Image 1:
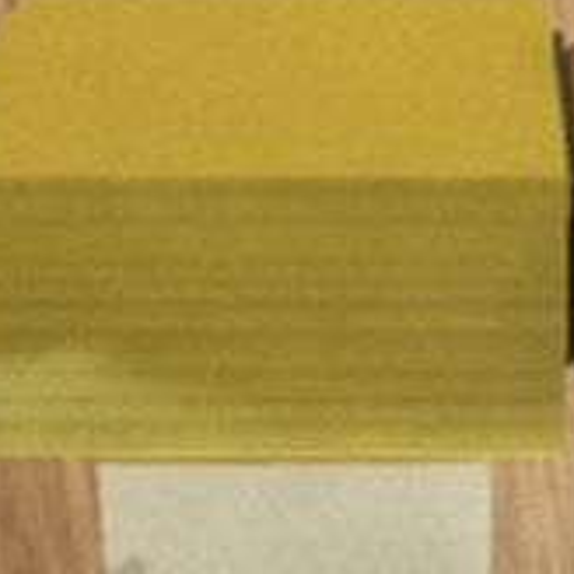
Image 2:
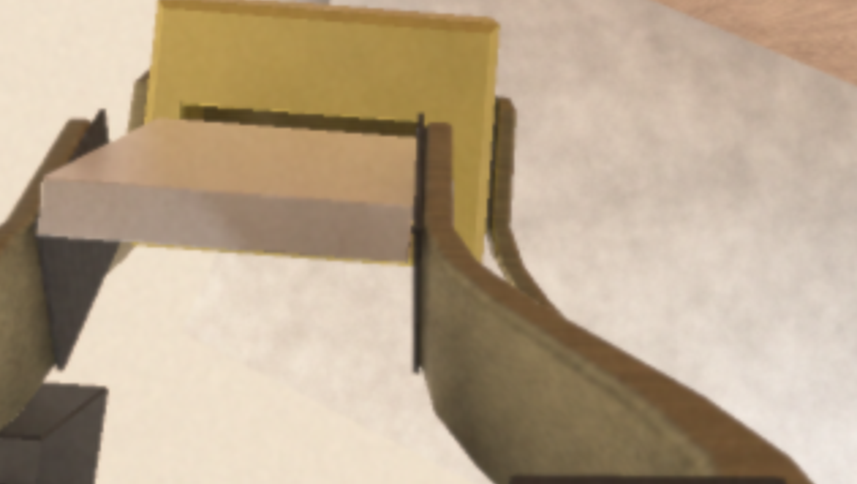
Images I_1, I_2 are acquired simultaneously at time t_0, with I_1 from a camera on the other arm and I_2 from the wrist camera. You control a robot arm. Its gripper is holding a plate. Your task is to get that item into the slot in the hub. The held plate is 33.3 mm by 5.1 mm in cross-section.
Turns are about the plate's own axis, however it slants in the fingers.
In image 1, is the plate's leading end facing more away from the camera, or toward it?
Toward
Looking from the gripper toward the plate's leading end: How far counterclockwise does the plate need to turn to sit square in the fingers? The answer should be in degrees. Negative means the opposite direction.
4
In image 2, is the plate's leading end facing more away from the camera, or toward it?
Away
